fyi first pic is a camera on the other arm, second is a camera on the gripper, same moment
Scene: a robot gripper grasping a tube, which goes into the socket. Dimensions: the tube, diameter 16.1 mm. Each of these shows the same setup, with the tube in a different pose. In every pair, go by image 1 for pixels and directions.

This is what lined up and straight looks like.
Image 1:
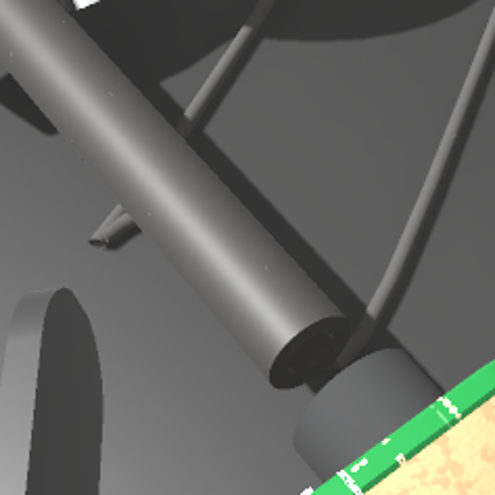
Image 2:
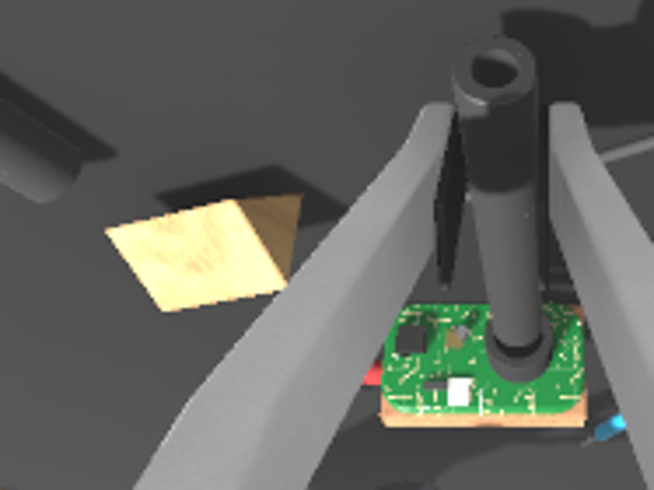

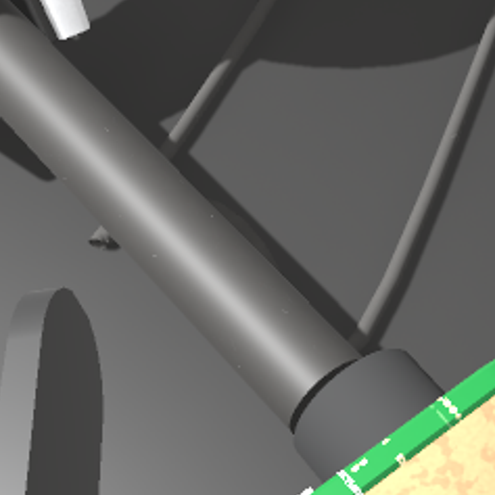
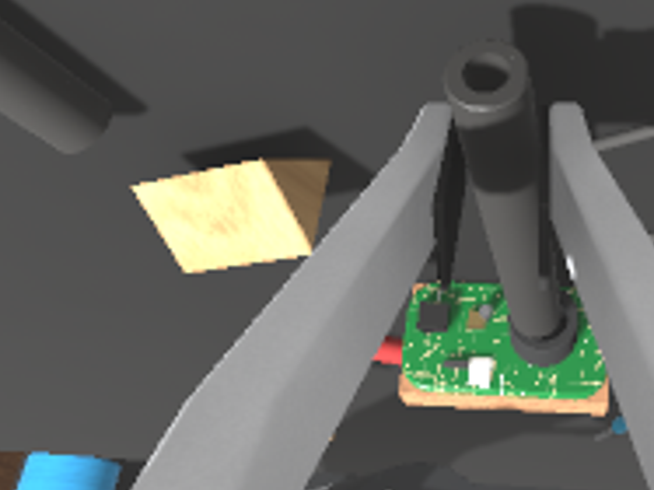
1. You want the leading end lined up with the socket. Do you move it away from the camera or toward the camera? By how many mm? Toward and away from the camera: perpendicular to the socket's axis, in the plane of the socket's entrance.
Away, 0.7 mm
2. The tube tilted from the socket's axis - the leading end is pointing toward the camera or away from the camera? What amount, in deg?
Away, 2°
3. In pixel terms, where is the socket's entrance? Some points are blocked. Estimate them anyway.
(353, 401)
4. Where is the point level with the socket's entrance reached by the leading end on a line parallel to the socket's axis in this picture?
(340, 409)
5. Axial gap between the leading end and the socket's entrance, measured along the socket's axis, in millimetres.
2.7 mm

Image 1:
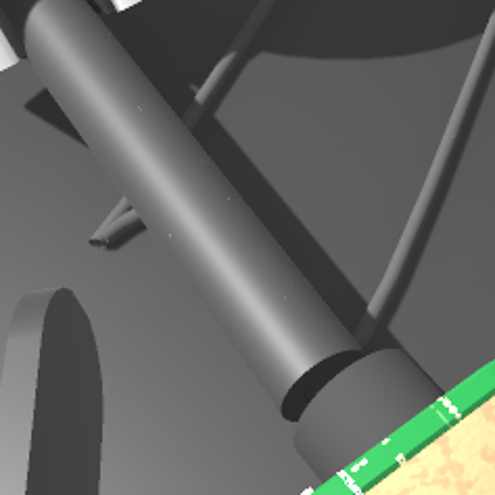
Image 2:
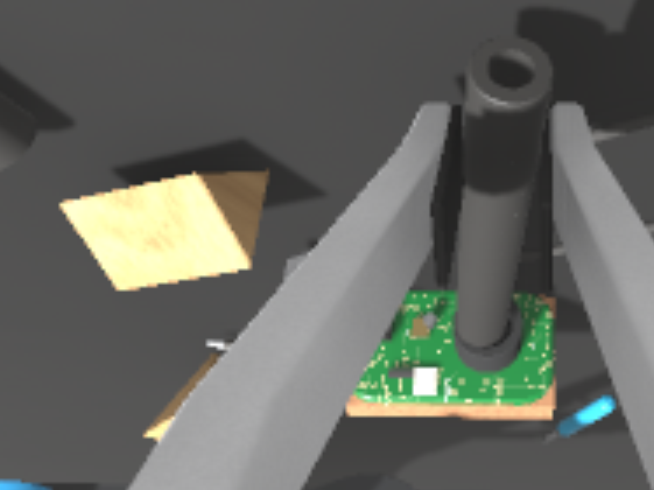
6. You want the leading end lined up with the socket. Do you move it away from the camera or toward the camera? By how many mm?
Away, 1.7 mm
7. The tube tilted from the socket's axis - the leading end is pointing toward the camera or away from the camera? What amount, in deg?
Toward, 1°
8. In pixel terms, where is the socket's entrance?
(353, 401)
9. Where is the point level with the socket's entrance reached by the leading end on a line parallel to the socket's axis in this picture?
(341, 404)
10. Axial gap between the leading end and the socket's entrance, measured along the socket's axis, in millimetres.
4.3 mm

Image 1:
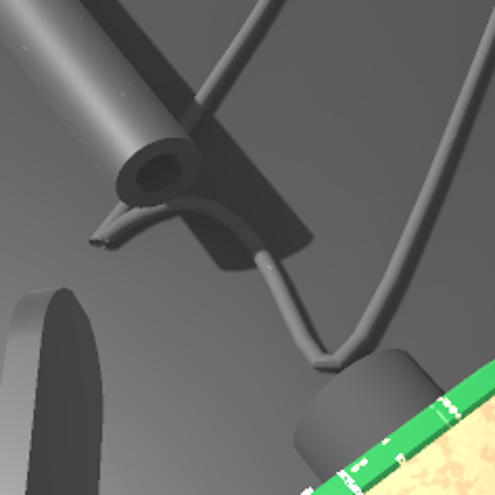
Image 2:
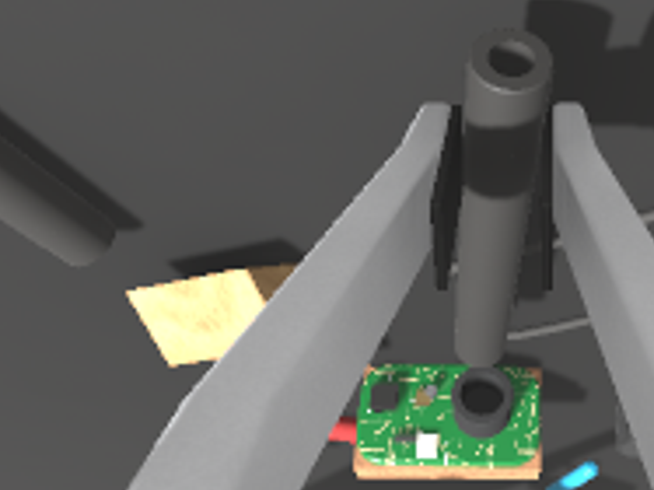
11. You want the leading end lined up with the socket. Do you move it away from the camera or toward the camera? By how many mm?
Away, 4.2 mm
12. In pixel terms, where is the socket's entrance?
(353, 401)
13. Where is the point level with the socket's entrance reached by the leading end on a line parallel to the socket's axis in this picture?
(349, 389)
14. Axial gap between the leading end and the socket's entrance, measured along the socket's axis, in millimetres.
56.2 mm

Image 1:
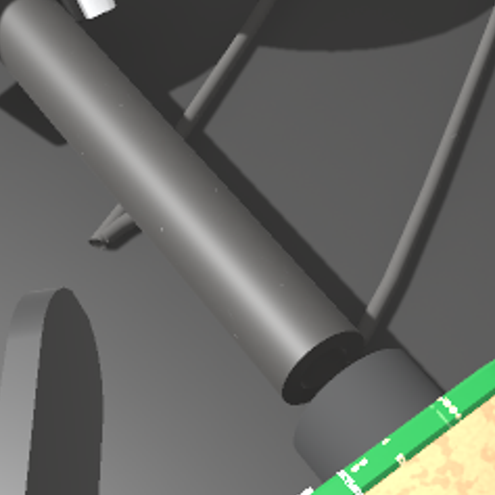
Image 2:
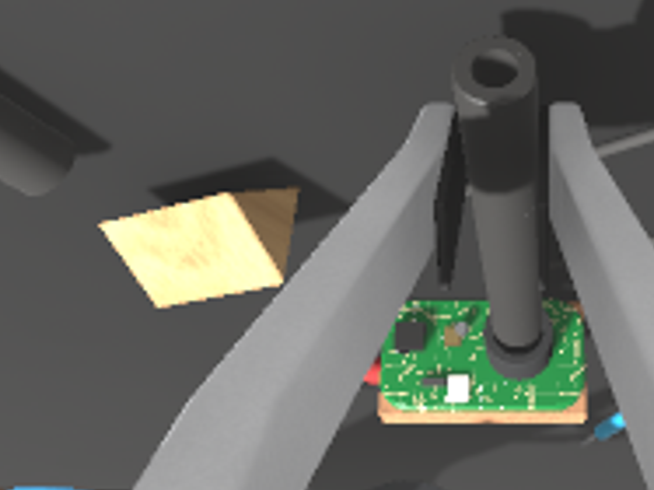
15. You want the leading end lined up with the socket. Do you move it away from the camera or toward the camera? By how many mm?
Toward, 0.1 mm
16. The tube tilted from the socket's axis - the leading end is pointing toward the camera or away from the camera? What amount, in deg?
0°
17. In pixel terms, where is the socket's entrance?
(353, 401)
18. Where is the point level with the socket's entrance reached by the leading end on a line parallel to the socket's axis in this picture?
(353, 401)
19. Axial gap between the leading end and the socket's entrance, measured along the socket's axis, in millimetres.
7.8 mm

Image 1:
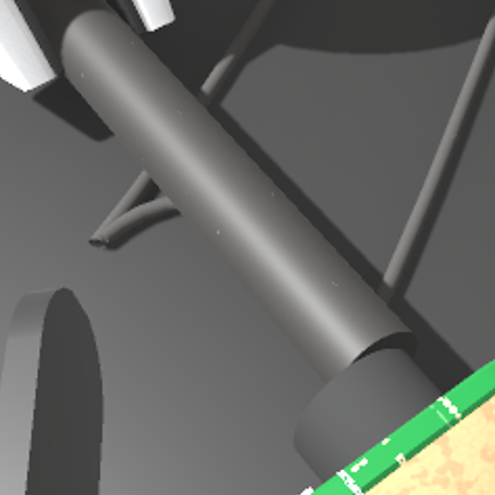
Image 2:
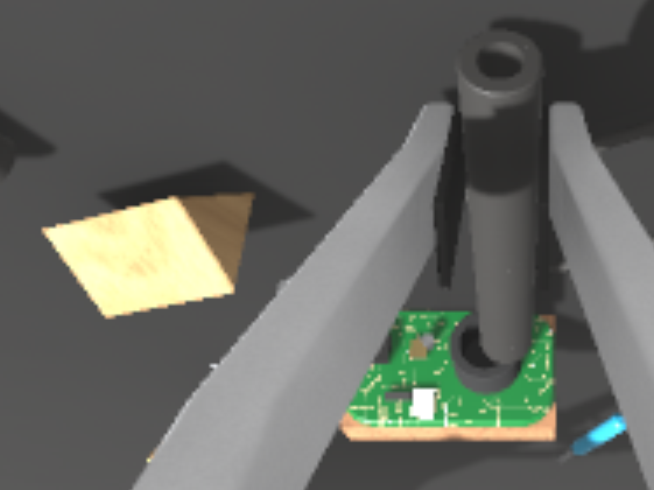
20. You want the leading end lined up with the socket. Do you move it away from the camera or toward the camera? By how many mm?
Toward, 2.4 mm
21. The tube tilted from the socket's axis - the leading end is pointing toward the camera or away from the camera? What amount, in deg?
Toward, 2°
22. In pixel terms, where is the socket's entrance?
(353, 401)
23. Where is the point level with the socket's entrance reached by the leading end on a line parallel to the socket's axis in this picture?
(386, 379)
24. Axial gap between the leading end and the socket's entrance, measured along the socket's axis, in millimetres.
2.4 mm
